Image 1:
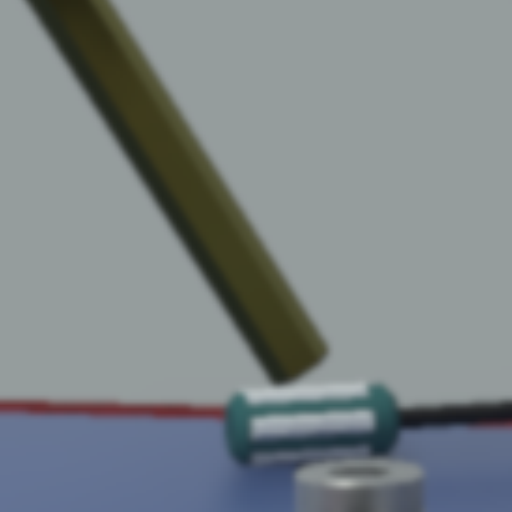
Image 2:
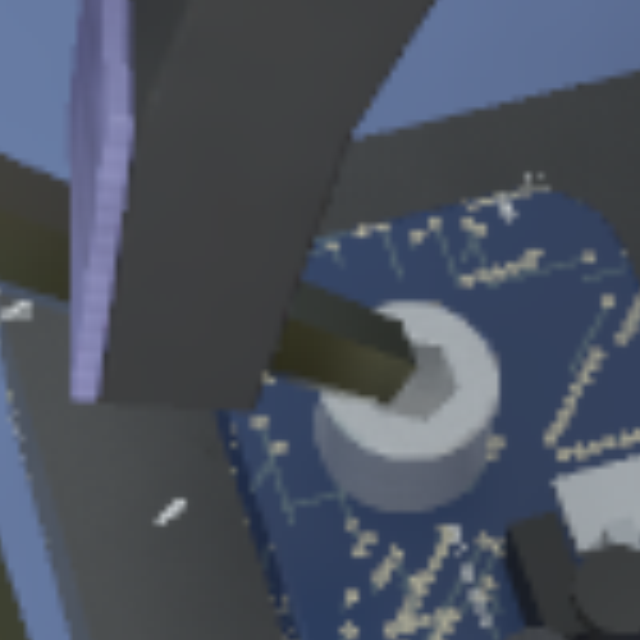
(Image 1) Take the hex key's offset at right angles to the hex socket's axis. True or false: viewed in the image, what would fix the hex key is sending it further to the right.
True

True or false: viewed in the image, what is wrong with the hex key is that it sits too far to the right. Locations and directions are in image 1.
False

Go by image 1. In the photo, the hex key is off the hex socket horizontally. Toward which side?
The left side

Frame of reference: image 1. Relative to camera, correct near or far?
Far

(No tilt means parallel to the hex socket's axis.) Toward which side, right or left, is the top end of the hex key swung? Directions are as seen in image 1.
left

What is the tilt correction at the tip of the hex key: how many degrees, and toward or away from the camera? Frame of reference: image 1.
4° toward the camera

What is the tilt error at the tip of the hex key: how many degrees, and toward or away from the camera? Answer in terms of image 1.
4° away from the camera
